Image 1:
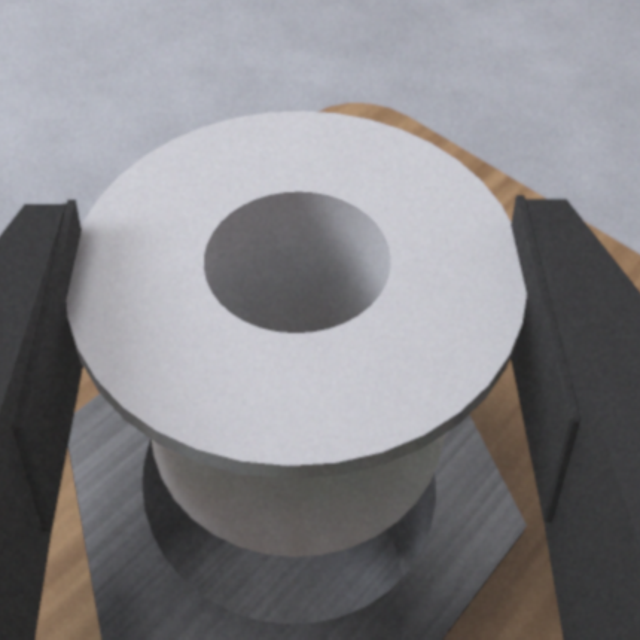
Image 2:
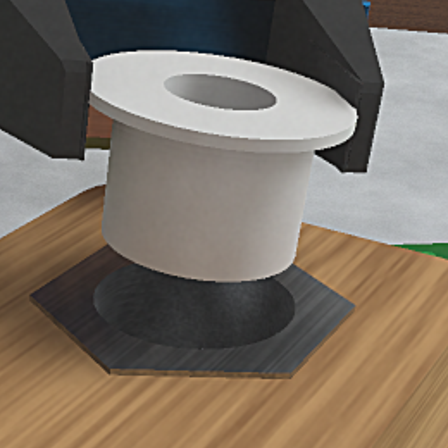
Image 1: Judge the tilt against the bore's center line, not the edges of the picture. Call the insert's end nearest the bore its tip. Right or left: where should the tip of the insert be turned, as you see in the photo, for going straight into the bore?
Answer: left

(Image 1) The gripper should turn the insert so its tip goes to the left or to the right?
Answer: So the tip goes to the left.

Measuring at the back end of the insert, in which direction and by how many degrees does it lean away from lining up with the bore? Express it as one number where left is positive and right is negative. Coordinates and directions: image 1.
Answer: +4.7°
